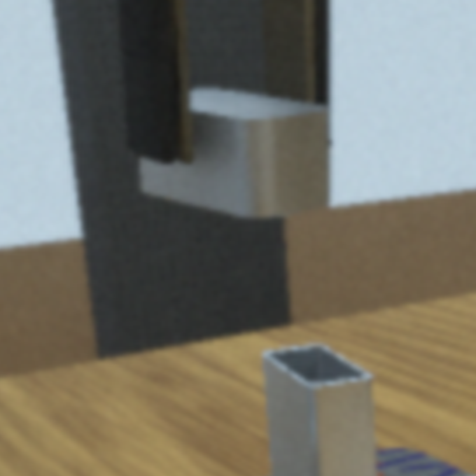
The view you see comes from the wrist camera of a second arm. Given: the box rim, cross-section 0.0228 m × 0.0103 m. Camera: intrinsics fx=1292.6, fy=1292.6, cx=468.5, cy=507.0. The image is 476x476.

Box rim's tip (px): (315, 364)
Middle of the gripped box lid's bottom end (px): (235, 197)
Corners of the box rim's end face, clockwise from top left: (259, 352), (320, 343), (375, 377), (309, 387)
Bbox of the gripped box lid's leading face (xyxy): [130, 176, 344, 221]
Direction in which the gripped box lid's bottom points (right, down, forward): [-0.02, 0.91, 0.42]
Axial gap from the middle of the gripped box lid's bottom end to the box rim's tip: 26 mm
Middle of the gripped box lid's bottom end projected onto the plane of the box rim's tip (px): (250, 373)

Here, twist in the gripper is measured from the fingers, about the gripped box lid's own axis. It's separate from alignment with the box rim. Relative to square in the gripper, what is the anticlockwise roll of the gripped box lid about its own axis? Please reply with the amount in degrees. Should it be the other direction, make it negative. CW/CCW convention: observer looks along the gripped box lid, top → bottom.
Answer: 9.8

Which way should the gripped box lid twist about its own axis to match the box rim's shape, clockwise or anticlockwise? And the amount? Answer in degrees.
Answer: 21.6° clockwise

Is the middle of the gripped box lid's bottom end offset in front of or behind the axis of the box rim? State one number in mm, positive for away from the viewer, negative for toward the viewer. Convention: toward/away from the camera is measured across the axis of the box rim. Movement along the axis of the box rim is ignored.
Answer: -3

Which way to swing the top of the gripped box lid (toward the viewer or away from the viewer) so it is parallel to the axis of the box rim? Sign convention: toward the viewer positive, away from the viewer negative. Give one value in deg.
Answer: -3.5

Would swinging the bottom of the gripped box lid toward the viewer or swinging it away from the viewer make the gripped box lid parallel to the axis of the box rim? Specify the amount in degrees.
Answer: 3.5° toward
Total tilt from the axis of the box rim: 3.8°
